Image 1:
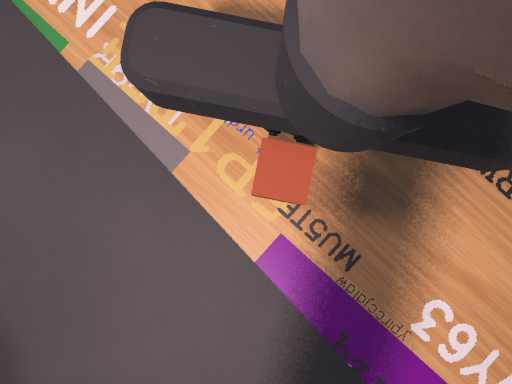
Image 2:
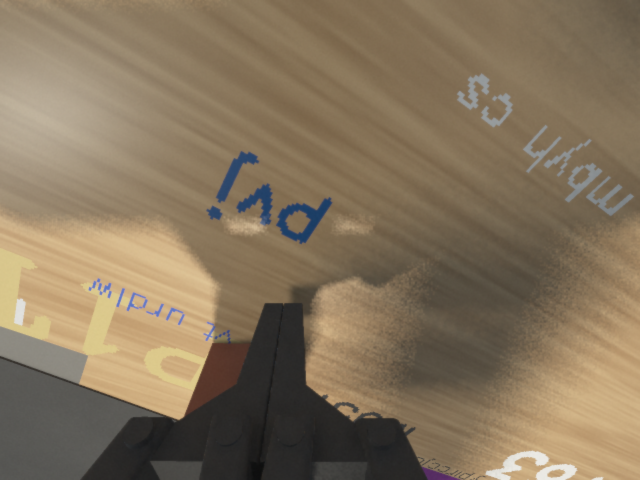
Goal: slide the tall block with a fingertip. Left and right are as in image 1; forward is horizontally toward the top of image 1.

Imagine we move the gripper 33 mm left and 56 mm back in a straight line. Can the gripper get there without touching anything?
No
